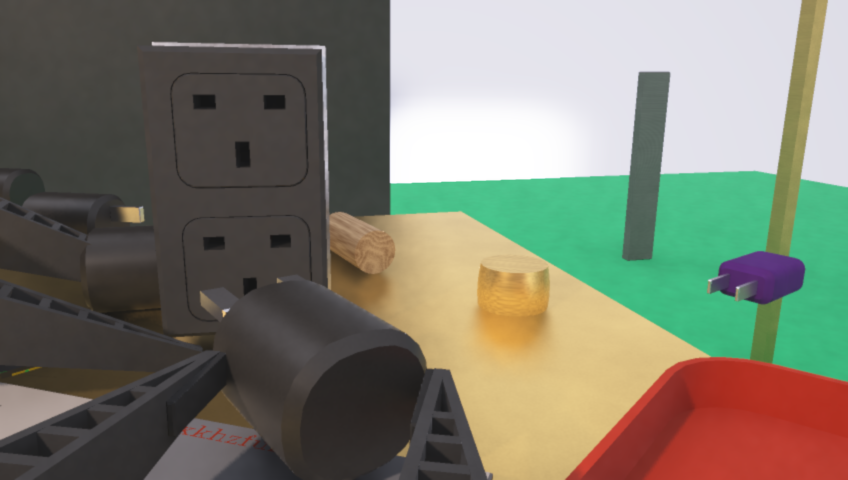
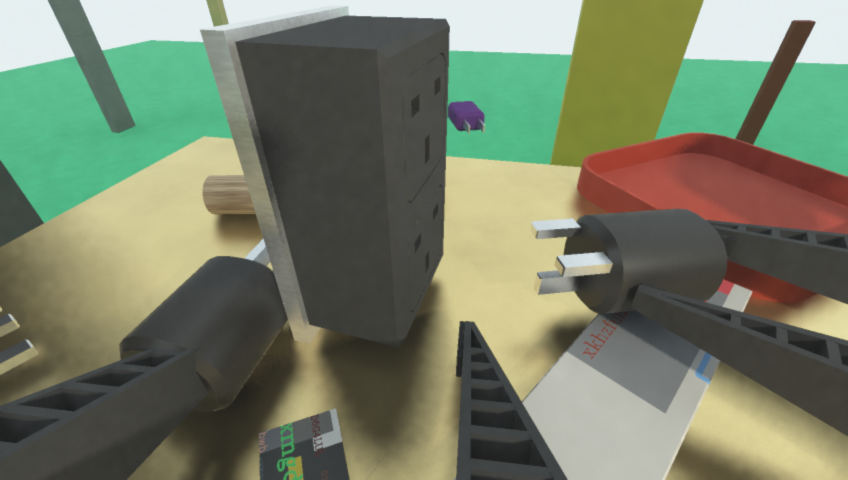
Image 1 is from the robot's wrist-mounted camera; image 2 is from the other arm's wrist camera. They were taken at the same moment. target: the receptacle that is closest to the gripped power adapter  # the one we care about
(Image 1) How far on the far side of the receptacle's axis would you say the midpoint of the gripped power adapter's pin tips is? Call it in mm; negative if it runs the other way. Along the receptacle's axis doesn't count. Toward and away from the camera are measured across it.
2.0
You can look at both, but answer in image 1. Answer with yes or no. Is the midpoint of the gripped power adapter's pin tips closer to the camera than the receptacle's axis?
No
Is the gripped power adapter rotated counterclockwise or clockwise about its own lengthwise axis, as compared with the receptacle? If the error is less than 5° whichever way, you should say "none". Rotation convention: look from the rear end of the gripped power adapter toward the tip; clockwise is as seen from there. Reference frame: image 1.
none
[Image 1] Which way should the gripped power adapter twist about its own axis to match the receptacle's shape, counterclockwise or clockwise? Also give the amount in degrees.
Counterclockwise, 1°
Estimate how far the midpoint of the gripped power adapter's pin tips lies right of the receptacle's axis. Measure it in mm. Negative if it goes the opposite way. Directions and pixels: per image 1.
3.9
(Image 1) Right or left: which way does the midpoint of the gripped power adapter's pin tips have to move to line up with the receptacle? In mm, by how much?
Left, 3.9 mm
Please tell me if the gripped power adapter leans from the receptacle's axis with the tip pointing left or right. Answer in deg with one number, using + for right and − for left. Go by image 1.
-26
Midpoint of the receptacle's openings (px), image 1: [249, 268]
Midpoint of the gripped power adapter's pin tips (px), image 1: [251, 320]
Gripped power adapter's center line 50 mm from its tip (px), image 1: [339, 390]
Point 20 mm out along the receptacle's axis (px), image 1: [244, 286]
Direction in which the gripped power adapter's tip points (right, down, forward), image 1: [-0.60, -0.22, 0.77]
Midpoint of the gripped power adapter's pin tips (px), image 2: [540, 268]
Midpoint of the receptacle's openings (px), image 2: [427, 246]
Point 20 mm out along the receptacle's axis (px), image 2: [478, 256]
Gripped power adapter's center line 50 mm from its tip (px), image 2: [663, 257]
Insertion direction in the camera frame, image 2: [-0.95, -0.17, 0.25]
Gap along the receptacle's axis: 42.4 mm
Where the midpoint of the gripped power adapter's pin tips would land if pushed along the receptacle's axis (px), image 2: [429, 247]
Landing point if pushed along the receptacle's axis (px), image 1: [259, 276]
